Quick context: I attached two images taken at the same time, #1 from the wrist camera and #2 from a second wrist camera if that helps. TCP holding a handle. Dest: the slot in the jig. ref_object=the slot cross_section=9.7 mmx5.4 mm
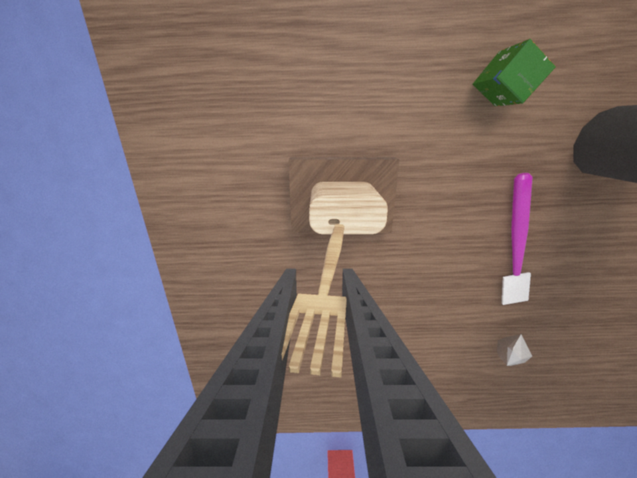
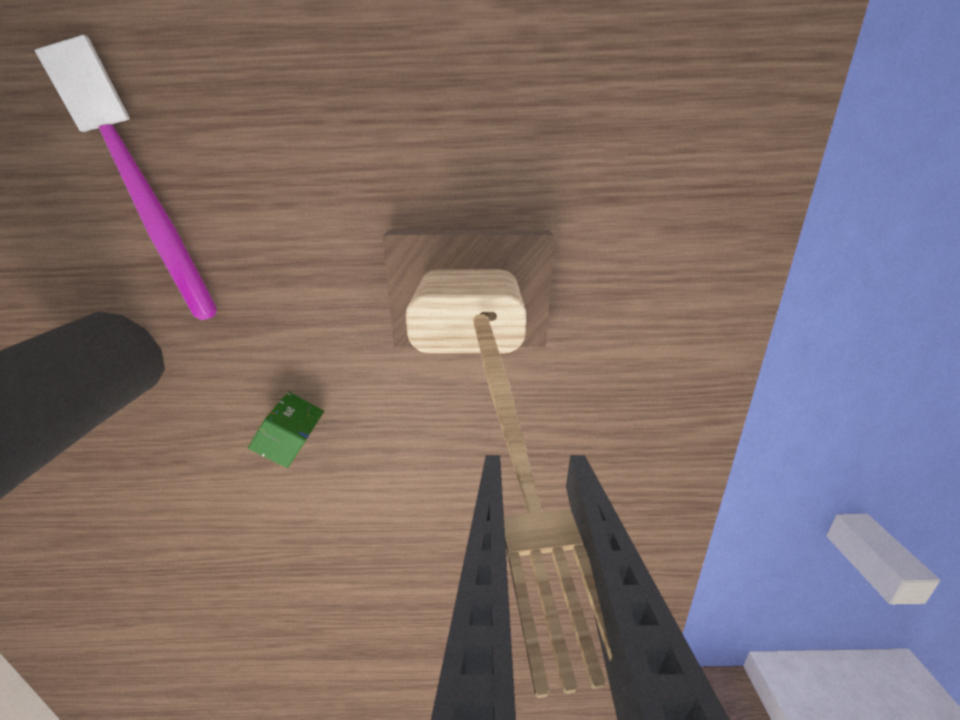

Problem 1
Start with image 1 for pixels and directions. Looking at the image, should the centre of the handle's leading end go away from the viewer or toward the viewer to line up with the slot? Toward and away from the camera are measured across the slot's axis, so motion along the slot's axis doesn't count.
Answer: toward
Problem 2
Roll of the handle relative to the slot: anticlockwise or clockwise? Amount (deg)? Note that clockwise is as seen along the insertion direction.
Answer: 0 degrees
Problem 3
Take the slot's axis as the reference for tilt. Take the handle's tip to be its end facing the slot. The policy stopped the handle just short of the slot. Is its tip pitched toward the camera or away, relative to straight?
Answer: Its tip is pitched away from the camera.
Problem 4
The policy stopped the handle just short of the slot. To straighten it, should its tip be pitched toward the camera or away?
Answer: Its tip should be pitched toward the camera.
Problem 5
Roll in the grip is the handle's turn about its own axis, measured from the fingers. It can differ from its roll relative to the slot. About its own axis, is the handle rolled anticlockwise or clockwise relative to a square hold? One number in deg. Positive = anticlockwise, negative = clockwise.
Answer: 0
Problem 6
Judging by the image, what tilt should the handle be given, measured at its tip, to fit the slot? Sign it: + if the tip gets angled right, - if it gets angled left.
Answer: -6°
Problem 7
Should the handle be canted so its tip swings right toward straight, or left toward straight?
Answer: Left
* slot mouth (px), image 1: (334, 222)
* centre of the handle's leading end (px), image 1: (339, 225)
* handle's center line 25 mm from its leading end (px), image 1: (337, 233)
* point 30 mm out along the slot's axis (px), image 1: (336, 236)
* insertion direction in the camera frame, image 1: [0.00, -0.39, 0.92]
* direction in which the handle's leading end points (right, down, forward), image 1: [0.13, -0.28, 0.95]
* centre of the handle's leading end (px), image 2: (479, 316)
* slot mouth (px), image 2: (488, 316)
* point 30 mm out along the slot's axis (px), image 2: (488, 338)
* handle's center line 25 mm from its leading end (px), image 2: (486, 340)
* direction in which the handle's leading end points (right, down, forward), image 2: [-0.13, -0.53, 0.84]
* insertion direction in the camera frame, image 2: [0.00, -0.43, 0.90]
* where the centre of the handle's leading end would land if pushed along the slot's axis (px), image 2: (479, 313)
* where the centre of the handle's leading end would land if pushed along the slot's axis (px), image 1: (339, 223)
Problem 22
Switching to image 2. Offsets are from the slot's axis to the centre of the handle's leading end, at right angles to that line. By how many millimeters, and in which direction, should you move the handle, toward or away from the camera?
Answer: 2 mm away from the camera
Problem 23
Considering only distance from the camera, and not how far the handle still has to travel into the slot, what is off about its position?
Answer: It is too close to the camera
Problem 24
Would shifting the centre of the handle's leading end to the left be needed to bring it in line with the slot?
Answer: no
